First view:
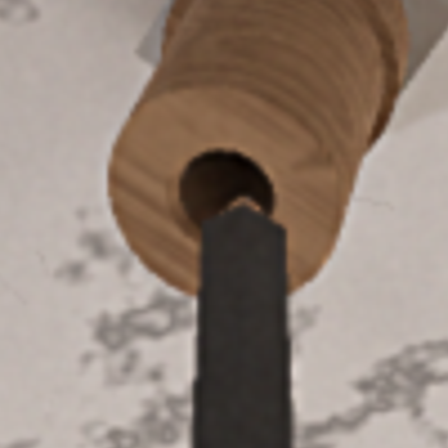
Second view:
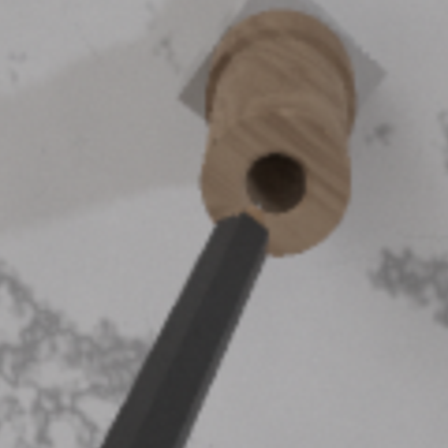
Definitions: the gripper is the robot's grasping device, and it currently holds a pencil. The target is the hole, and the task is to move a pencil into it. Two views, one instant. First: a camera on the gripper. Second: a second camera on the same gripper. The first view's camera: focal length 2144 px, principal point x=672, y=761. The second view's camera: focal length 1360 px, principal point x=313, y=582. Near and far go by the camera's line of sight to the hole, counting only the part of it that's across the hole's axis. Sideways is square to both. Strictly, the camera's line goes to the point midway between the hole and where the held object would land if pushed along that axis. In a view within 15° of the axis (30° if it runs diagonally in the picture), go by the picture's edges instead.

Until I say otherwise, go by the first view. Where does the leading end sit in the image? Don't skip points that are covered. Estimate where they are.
x=243, y=201
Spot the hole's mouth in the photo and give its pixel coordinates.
x=225, y=199
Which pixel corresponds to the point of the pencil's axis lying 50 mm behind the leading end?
x=242, y=394
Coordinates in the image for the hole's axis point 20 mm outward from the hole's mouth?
x=194, y=272
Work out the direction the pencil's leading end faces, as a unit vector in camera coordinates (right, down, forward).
[-0.16, -0.57, 0.80]
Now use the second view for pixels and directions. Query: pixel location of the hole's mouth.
x=275, y=186
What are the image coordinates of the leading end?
x=257, y=206
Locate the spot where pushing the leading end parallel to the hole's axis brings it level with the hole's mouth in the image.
x=258, y=196
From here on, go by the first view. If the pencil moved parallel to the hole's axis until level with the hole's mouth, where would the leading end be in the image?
x=250, y=184
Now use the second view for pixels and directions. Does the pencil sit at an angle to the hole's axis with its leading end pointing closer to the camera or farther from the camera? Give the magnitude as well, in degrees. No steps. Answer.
Closer, 2.4°
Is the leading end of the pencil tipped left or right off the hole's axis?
Right
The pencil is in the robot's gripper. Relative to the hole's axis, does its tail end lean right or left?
Left
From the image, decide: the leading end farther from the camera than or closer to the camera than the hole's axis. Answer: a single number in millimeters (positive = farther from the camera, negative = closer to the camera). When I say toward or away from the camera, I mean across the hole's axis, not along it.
+2
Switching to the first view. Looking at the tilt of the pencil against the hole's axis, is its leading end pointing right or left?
Left
